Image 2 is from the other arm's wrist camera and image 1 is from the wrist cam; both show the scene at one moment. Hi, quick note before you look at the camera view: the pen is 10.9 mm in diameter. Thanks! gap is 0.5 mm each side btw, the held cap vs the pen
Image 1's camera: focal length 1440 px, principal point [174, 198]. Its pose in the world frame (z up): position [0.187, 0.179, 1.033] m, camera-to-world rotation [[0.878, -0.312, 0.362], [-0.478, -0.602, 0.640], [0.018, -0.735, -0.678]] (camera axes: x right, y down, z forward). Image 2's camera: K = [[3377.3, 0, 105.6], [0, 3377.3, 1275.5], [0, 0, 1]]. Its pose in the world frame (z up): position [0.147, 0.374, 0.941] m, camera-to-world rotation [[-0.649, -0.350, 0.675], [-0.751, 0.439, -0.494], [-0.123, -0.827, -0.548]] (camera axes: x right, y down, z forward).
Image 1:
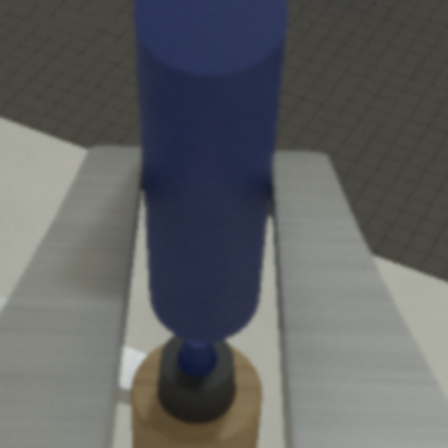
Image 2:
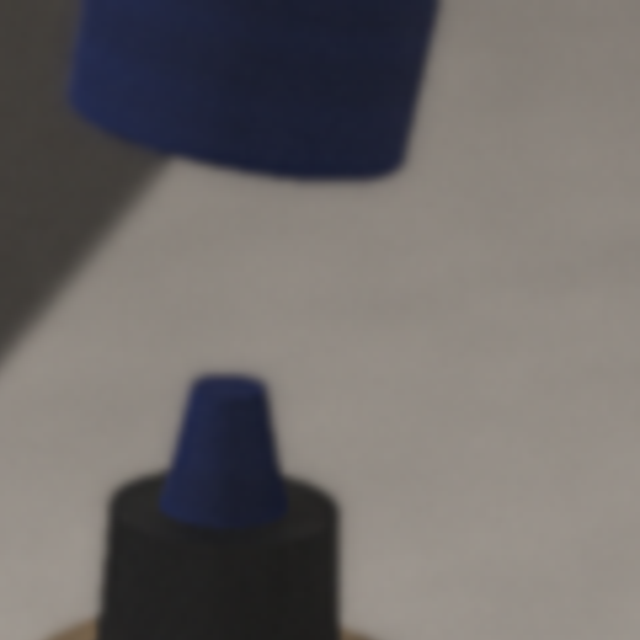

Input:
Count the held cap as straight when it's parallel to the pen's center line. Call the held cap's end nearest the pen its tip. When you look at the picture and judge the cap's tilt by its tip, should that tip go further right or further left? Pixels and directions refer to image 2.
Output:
The tip should go further right.
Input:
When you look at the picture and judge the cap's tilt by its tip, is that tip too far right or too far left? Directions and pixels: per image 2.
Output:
The tip is too far left.
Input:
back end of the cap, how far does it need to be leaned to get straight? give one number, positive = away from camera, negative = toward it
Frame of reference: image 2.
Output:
-1.7°
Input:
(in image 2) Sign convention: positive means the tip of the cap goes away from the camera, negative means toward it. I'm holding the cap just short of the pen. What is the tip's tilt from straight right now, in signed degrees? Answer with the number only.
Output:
-1.7
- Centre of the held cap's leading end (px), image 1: [204, 292]
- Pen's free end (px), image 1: [197, 337]
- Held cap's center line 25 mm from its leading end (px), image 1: [206, 190]
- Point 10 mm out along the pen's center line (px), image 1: [199, 292]
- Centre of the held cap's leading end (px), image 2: [235, 135]
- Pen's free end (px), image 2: [229, 384]
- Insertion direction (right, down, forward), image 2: [-0.02, 0.84, 0.54]
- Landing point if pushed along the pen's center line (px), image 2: [225, 379]
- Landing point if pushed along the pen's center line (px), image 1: [203, 337]
